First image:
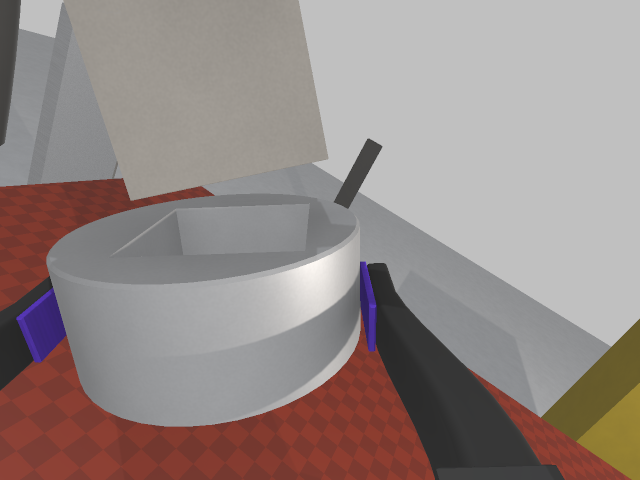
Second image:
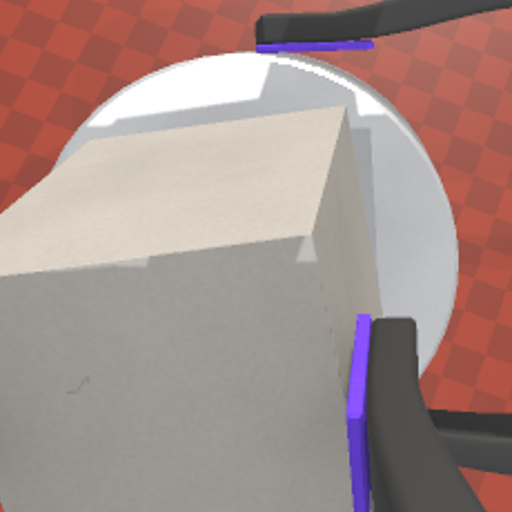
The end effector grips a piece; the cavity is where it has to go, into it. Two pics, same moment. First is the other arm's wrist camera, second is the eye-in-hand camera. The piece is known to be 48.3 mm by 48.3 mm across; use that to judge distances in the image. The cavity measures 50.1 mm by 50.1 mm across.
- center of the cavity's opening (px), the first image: (227, 225)
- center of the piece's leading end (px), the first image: (240, 171)
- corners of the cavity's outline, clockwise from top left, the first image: (107, 258), (175, 208), (309, 203), (305, 250)
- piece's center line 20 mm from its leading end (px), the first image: (223, 101)
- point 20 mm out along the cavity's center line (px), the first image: (220, 160)
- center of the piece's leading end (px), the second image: (246, 240)
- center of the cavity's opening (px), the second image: (260, 248)
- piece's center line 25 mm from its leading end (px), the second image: (221, 297)
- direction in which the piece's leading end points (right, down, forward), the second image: [-0.04, -0.39, 0.92]
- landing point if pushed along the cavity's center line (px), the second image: (256, 223)
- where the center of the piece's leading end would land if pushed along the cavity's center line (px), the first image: (246, 224)

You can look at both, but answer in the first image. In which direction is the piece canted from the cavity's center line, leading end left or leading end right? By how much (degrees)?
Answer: 8° right

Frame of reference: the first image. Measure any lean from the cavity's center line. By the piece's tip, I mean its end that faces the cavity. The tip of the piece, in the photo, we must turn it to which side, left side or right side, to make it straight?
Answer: left

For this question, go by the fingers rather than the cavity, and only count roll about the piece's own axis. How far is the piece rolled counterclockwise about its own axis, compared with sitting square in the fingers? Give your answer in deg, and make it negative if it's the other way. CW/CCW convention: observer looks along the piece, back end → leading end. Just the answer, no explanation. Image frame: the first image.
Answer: 6

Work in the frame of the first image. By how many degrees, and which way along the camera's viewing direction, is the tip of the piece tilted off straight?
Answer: 5° toward the camera

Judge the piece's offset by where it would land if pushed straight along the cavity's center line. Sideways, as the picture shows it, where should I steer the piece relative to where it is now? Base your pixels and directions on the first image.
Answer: Further left

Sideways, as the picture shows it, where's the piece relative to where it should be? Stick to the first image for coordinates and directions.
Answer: Too far right

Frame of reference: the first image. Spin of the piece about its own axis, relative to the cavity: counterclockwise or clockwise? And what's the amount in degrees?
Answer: 6° counterclockwise
